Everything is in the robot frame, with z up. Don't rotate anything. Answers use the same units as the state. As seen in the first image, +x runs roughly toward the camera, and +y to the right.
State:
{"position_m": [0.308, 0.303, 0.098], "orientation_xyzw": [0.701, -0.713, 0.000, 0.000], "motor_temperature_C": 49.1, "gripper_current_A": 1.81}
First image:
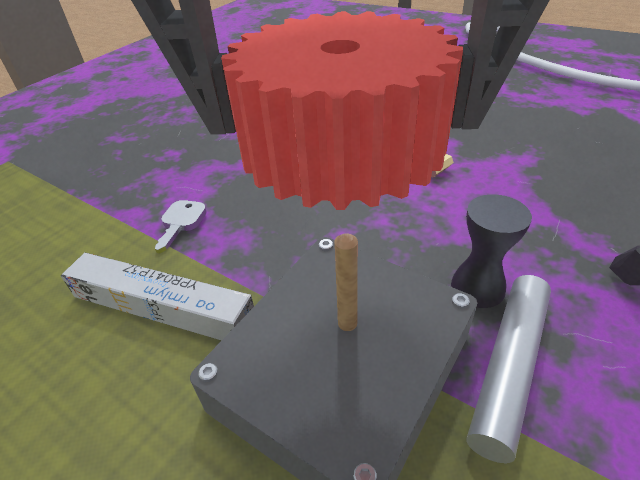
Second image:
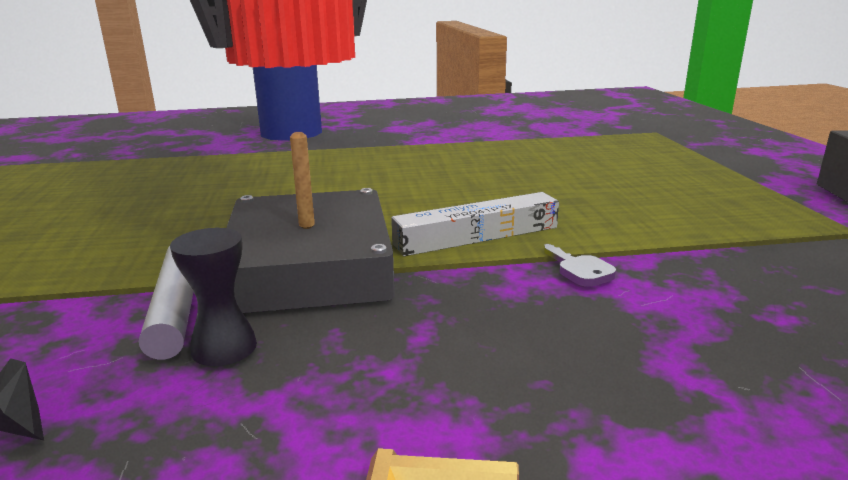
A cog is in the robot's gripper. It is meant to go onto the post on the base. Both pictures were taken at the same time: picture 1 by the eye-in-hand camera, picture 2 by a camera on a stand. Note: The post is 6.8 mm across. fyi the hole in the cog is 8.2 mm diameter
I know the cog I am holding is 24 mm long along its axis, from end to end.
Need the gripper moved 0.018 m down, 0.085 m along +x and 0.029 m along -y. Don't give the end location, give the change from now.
[0.085, -0.029, -0.018]
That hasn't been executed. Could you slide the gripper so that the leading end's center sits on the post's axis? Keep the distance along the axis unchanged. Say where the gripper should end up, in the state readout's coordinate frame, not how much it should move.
[0.309, 0.303, 0.098]
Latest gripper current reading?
1.81 A
